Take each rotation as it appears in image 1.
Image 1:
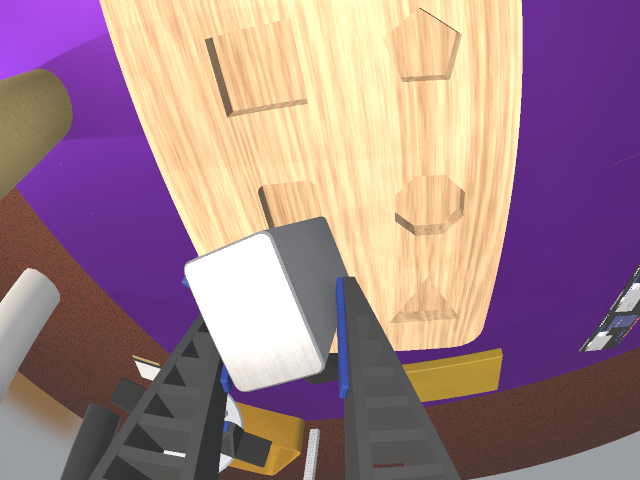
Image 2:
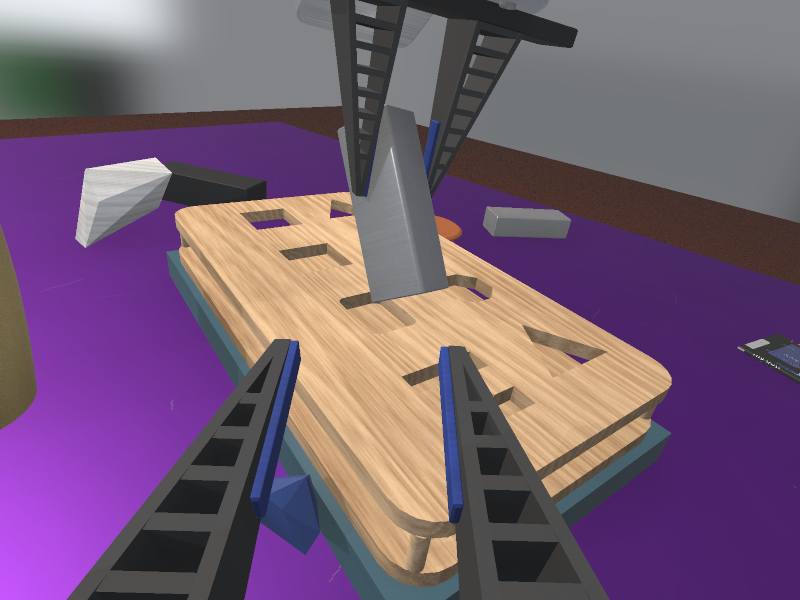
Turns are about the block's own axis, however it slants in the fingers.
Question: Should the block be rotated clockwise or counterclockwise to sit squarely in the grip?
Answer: Clockwise
